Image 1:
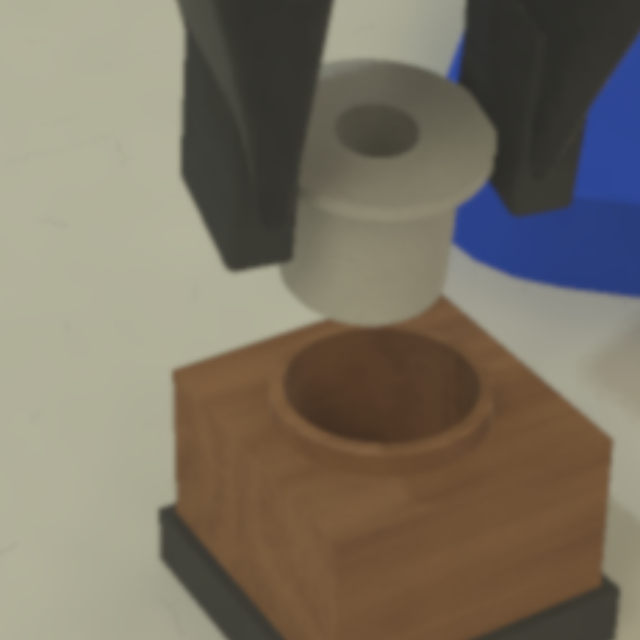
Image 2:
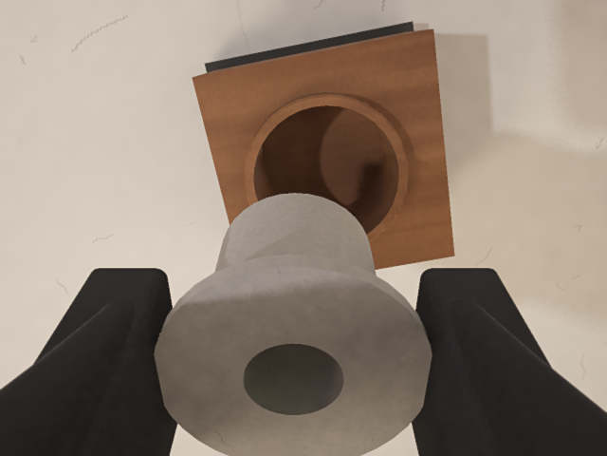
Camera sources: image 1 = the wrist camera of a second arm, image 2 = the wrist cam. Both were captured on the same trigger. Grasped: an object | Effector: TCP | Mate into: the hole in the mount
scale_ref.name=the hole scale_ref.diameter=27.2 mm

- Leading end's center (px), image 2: (295, 260)
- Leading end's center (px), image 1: (362, 266)
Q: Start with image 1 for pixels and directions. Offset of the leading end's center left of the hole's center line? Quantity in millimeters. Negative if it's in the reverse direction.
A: 2.9
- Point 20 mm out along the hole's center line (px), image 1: (384, 261)
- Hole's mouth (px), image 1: (381, 383)
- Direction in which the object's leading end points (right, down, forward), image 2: [0.00, -0.50, 0.87]
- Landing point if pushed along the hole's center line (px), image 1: (359, 415)
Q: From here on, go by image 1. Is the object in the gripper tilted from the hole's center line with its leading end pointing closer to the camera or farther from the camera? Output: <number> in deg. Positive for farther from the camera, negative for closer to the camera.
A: 9
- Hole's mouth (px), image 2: (326, 179)
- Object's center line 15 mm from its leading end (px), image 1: (371, 178)
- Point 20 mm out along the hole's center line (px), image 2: (332, 214)
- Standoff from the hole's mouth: 23.8 mm
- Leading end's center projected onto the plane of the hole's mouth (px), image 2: (297, 209)
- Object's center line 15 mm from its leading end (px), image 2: (294, 331)
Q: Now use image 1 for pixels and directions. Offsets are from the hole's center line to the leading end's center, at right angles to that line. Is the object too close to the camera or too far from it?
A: Too close
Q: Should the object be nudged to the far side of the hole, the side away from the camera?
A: Yes
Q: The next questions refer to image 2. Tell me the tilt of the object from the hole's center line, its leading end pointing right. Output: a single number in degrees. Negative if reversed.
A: 1
